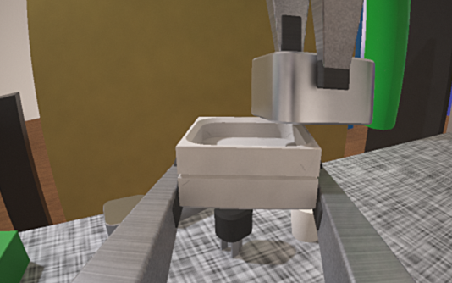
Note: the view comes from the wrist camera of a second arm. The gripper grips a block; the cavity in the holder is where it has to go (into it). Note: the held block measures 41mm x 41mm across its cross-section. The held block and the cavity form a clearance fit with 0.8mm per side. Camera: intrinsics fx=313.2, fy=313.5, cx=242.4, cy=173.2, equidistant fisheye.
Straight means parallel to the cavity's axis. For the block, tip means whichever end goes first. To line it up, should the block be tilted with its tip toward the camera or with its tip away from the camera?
Tilt it 6° with its tip away from the camera.
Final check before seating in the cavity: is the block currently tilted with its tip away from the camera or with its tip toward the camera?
It is tilted with its tip 6° toward the camera.
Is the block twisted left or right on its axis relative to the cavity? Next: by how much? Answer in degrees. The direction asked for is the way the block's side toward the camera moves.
Right, 14°
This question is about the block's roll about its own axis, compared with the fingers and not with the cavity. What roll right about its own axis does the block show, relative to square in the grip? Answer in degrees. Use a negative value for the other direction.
4
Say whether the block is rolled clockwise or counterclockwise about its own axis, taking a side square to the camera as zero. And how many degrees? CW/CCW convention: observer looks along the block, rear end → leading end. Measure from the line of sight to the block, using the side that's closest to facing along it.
Counterclockwise, 25°
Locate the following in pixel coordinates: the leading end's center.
[309, 118]
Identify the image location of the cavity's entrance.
[248, 129]
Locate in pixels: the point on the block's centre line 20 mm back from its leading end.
[310, 68]
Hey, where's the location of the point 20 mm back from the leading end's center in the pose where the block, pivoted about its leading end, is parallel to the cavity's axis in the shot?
[311, 68]
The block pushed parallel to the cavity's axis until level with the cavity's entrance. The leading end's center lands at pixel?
[308, 130]
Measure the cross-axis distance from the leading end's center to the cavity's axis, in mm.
24 mm
